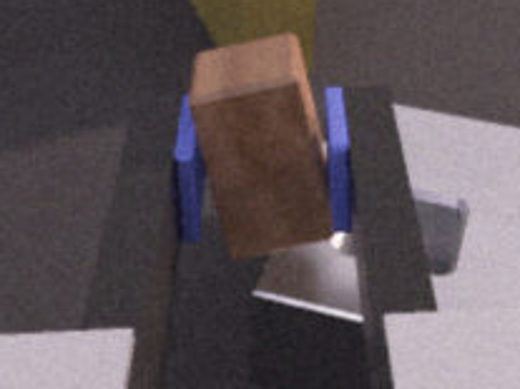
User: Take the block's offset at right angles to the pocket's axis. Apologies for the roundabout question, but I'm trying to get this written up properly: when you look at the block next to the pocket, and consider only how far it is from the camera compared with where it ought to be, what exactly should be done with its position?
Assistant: Move it farther from the camera
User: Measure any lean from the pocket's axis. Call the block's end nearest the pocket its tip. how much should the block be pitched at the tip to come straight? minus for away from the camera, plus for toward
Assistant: -4°
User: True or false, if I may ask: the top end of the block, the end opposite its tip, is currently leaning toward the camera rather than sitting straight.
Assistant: False
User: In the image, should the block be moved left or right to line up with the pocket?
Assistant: Right
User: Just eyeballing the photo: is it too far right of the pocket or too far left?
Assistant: It's too far left.
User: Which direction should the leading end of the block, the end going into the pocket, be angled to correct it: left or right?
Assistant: left
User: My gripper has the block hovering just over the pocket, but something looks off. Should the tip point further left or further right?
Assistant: Further left.
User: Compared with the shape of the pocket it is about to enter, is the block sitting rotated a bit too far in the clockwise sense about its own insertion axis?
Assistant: No
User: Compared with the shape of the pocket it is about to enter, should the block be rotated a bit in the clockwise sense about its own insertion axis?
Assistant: Yes
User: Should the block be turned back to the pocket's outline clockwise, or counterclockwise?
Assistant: clockwise
